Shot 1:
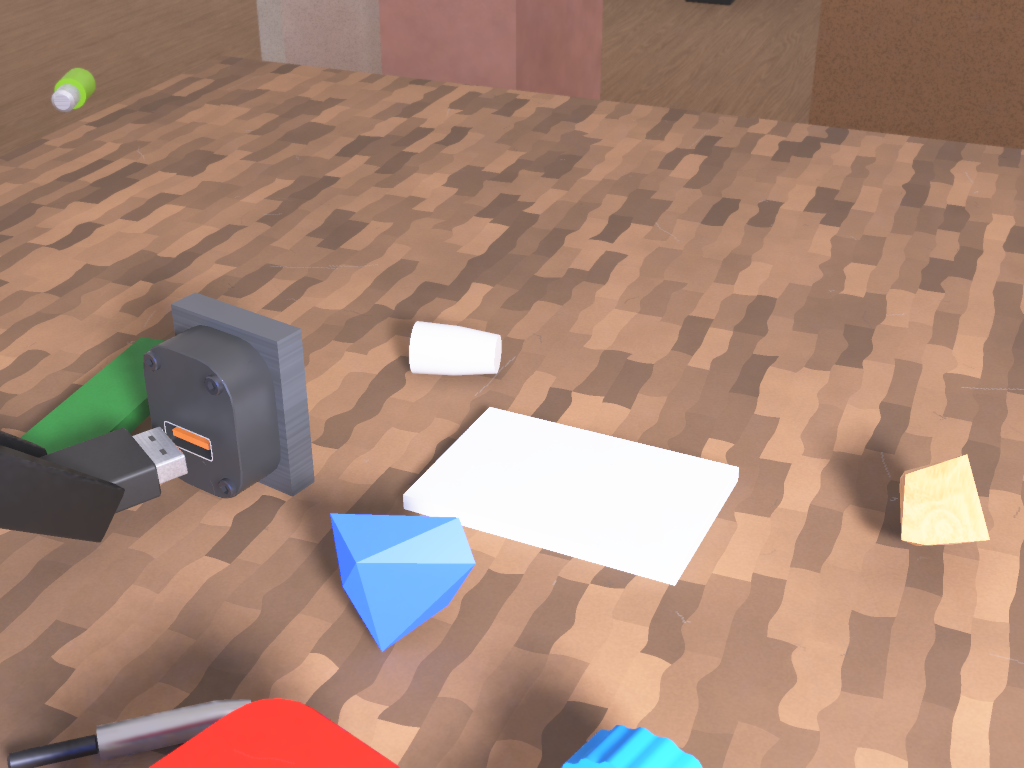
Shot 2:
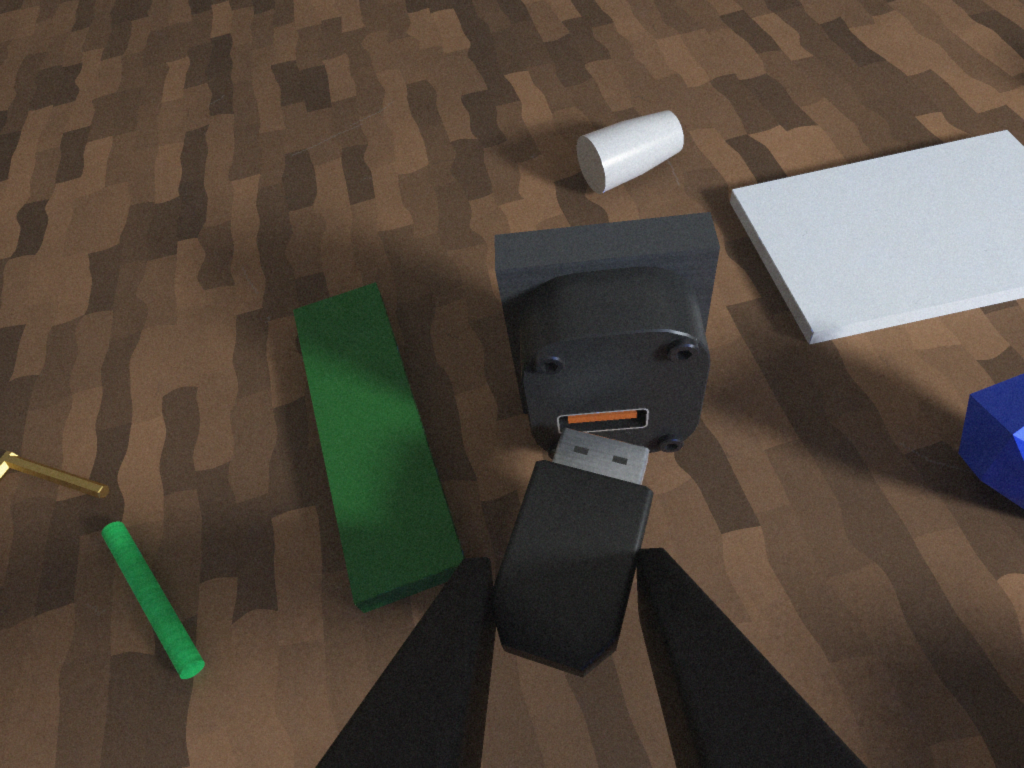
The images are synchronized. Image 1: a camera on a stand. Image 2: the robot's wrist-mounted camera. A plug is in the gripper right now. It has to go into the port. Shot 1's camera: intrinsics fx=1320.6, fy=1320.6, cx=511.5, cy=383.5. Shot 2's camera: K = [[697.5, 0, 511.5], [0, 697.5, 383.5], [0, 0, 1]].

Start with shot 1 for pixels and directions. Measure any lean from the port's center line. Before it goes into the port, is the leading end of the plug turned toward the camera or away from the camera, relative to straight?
toward
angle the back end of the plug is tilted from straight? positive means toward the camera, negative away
-18°
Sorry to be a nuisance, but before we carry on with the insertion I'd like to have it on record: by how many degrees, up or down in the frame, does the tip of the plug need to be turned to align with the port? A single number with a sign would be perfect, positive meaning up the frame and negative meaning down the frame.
+10°
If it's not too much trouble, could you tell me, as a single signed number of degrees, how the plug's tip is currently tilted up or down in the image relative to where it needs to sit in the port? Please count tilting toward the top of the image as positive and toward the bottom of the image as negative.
-10°
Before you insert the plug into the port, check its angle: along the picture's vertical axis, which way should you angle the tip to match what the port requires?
Up
